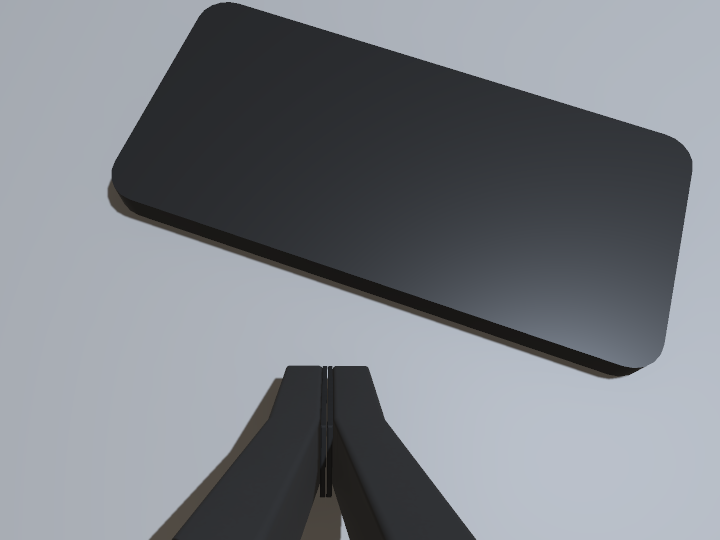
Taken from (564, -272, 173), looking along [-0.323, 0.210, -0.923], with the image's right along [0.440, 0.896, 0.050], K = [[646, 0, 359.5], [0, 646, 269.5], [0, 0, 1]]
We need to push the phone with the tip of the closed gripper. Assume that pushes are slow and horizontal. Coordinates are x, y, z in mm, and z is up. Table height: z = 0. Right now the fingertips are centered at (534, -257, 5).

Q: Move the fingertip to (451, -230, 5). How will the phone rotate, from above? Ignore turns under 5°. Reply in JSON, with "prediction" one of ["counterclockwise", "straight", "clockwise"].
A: {"prediction": "clockwise"}

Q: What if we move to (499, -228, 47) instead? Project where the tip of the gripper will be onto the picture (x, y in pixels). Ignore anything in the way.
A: (379, 162)
